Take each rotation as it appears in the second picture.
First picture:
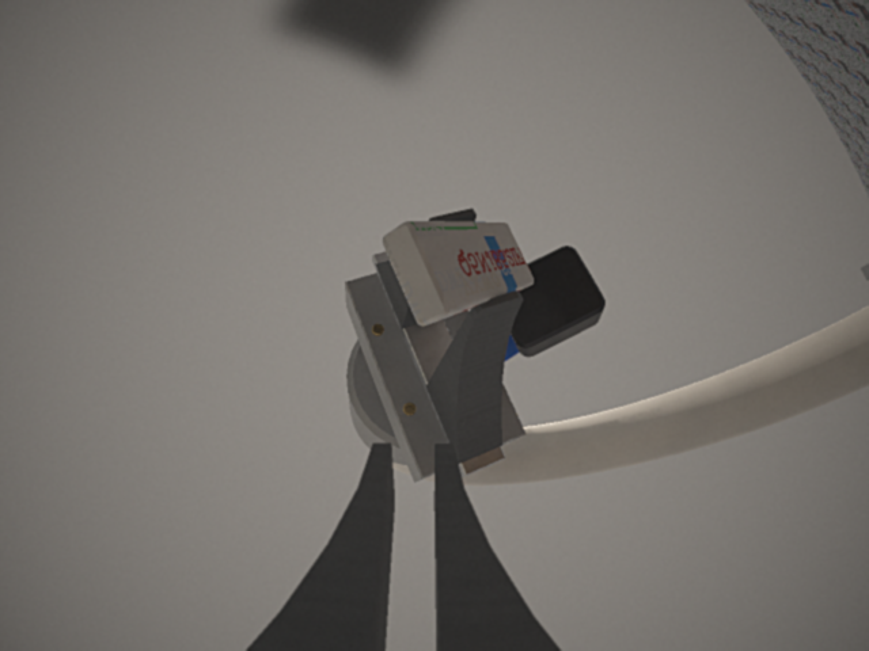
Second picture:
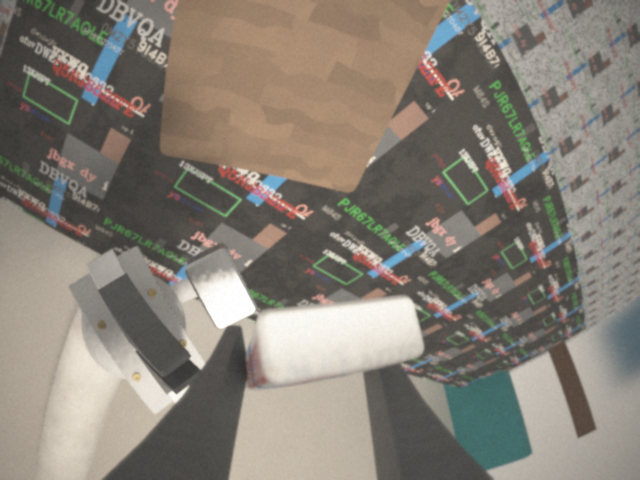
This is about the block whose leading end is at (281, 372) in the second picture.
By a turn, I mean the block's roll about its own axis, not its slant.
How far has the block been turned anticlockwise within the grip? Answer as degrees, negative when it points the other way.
9.9
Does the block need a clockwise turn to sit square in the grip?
yes
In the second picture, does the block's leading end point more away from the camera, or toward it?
away
